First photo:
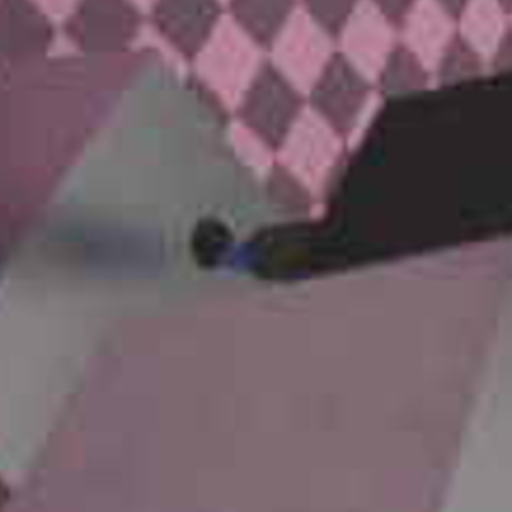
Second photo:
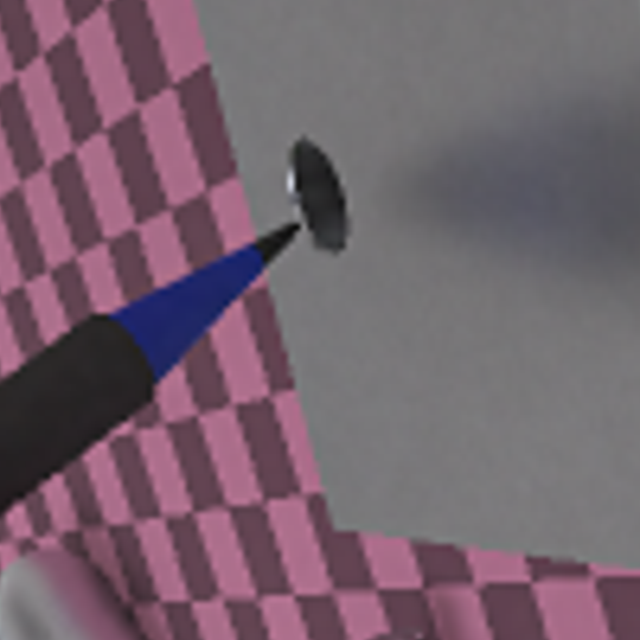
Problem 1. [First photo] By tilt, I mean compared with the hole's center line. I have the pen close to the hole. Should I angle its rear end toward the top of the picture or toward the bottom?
Bottom

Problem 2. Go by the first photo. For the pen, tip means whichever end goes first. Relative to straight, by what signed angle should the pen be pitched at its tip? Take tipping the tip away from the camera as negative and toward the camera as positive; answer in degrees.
+16.0°

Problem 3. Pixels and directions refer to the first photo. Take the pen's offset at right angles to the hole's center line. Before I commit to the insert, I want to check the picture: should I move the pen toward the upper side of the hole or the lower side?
Move it toward the upper side in the picture.

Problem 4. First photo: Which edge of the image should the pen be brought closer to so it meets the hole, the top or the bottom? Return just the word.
top

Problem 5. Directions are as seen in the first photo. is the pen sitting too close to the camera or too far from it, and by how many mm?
too close to the camera, 3.1 mm

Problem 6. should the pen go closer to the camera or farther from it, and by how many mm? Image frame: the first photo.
farther from the camera, 3.1 mm
